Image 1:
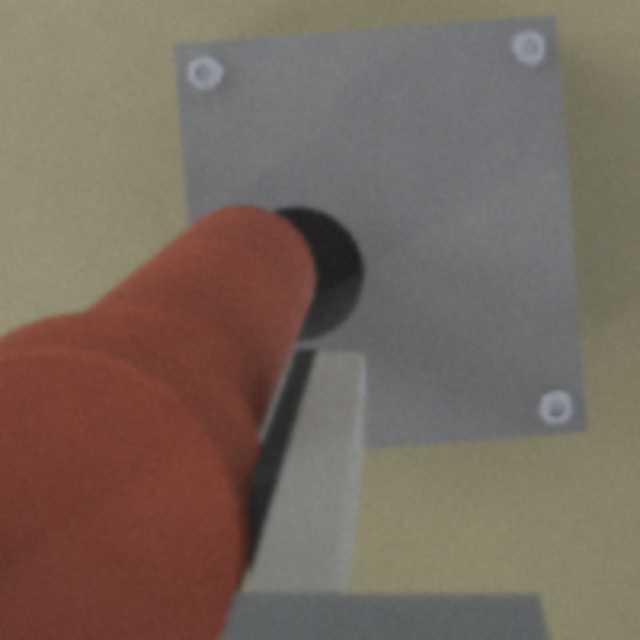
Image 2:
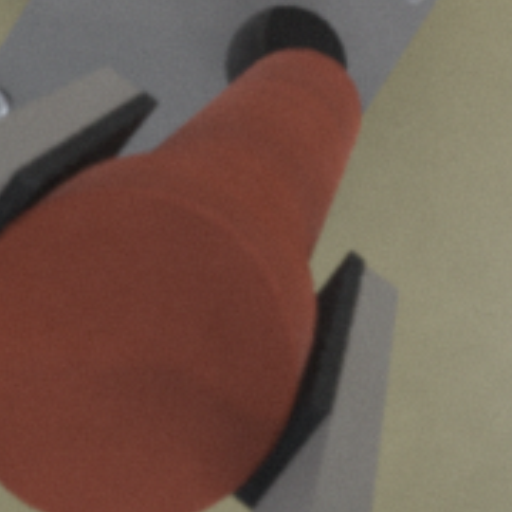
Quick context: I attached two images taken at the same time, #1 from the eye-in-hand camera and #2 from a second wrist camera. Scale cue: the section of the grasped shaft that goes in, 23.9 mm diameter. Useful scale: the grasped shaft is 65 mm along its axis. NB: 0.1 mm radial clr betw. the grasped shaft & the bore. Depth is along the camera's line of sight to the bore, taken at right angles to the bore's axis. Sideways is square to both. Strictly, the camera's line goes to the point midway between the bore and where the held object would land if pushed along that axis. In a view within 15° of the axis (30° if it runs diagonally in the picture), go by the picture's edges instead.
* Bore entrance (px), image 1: [296, 274]
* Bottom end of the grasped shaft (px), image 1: [241, 277]
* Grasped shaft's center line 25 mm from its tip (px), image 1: [198, 337]
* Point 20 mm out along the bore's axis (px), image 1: [276, 314]
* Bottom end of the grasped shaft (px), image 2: [296, 113]
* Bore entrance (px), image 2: [286, 65]
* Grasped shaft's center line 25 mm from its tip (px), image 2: [257, 169]
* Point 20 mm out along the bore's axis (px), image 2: [256, 95]
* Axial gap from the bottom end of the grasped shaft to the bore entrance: 0.0099 m
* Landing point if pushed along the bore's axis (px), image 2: [308, 97]
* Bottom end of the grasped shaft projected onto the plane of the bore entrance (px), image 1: [254, 260]

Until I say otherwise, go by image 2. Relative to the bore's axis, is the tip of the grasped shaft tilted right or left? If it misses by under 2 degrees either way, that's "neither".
neither
